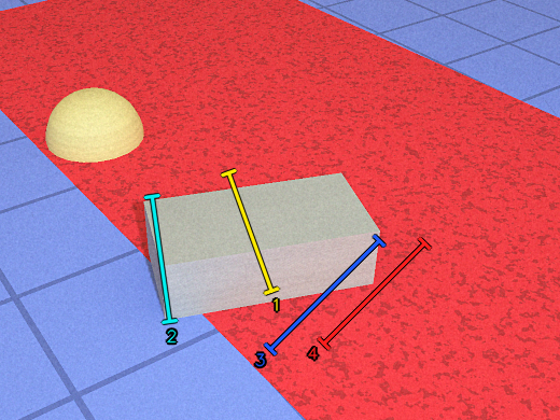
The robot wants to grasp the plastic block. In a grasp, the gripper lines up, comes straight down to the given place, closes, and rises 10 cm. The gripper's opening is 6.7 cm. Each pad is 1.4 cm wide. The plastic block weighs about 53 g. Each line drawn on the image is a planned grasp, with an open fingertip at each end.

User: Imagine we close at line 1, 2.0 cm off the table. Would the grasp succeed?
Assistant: Yes.
